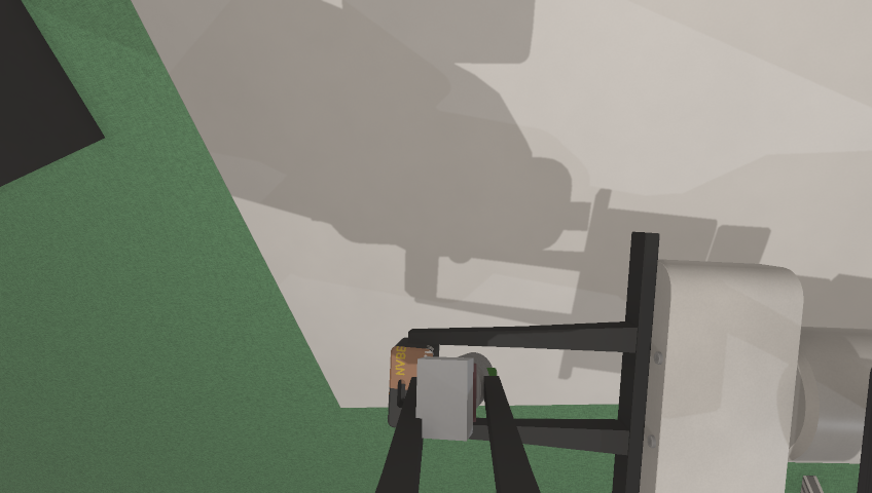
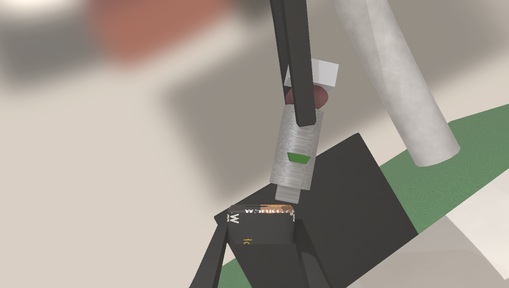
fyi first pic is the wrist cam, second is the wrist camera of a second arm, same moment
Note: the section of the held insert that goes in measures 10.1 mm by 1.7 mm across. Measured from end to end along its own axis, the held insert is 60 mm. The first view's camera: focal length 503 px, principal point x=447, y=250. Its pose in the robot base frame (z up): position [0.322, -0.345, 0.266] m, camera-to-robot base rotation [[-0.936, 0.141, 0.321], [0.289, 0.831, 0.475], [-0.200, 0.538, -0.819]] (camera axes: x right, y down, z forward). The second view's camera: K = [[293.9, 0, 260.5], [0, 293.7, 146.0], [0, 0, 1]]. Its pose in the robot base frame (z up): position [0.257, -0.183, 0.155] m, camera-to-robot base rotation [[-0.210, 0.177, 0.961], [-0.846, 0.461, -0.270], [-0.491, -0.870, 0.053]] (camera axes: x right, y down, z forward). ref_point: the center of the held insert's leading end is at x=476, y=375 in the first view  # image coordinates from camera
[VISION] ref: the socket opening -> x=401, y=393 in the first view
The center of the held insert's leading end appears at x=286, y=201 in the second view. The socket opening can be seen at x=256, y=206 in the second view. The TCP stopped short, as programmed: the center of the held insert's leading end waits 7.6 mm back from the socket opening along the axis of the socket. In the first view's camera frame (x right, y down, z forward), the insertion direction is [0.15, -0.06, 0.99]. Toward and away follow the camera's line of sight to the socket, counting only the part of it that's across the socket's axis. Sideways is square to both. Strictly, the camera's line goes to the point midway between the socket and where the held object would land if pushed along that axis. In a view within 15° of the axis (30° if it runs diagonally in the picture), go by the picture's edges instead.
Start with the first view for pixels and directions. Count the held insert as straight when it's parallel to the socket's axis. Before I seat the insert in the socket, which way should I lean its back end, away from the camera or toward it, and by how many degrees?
Away from the camera, by 8.7 degrees.
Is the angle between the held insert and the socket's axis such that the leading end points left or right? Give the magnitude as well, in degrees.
Right, 7.9 degrees
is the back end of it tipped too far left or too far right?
left
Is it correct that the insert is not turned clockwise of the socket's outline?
Yes
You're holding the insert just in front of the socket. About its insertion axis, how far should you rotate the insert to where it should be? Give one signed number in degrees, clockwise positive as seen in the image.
+4.1°
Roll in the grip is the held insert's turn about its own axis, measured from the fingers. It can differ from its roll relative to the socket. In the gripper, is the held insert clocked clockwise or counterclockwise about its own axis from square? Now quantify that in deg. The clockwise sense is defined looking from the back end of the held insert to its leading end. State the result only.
Clockwise, 1.9 degrees
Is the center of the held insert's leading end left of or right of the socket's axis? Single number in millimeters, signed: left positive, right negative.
-21.8
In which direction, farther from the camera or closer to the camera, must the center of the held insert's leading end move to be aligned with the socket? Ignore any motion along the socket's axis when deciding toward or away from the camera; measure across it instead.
Farther
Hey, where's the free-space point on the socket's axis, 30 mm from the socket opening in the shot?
x=379, y=423
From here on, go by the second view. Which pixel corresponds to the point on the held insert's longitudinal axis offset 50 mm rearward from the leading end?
x=307, y=87
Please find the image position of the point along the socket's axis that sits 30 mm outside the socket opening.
x=256, y=148
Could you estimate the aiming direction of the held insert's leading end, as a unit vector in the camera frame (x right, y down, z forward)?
[-0.19, 0.98, -0.08]
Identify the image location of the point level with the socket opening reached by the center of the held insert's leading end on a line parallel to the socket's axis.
x=286, y=219
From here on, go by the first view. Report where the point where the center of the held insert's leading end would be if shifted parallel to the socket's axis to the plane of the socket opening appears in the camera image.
x=478, y=369
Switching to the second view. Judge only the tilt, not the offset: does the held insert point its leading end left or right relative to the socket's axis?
Left
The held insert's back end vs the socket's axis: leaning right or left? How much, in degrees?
Right, 11.0 degrees
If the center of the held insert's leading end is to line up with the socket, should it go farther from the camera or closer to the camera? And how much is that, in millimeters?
Farther, 29.5 mm
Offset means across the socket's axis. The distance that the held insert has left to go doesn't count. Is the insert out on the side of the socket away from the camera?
No
